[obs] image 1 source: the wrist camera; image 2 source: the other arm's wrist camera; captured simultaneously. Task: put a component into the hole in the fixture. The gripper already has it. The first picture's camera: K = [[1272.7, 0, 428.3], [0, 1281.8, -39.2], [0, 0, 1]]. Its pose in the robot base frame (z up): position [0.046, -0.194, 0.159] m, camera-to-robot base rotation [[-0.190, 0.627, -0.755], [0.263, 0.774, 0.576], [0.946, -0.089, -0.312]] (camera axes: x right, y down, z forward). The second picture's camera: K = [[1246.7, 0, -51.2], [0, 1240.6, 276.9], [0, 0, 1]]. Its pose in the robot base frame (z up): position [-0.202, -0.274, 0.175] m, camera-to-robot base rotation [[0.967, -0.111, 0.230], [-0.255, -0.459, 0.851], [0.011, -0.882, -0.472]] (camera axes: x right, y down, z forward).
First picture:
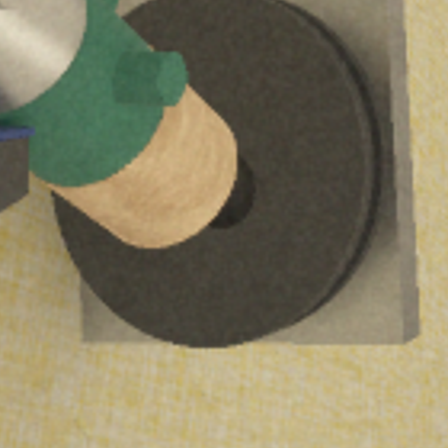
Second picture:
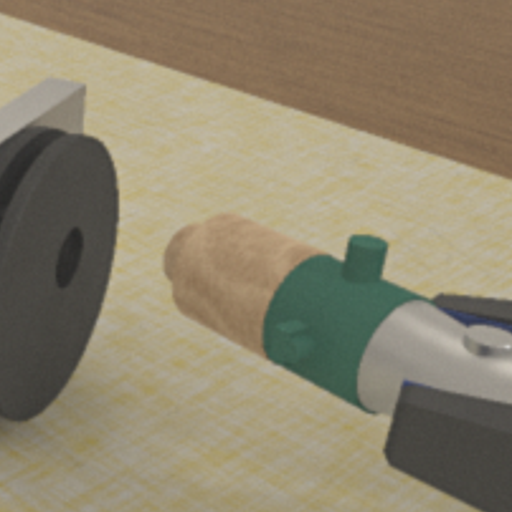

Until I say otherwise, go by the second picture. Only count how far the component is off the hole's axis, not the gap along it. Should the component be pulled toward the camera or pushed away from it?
pushed

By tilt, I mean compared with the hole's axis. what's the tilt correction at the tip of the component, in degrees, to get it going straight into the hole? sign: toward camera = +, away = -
+24°

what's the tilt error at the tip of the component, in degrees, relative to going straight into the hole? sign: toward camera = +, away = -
-24°

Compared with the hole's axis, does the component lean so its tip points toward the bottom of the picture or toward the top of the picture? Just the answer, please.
up

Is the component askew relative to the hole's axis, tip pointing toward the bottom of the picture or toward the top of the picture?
up

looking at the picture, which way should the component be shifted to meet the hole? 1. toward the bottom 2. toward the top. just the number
1

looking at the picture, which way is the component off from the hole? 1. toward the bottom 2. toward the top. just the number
2
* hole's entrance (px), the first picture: (219, 188)
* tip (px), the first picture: (189, 193)
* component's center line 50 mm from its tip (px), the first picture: (35, 59)
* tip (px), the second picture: (185, 253)
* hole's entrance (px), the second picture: (69, 258)
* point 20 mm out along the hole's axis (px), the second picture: (148, 279)
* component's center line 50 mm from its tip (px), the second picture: (369, 342)
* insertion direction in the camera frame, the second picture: [-0.87, -0.24, 0.44]
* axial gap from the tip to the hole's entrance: 28 mm
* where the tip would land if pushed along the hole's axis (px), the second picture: (70, 224)
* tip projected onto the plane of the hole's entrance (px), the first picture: (262, 182)
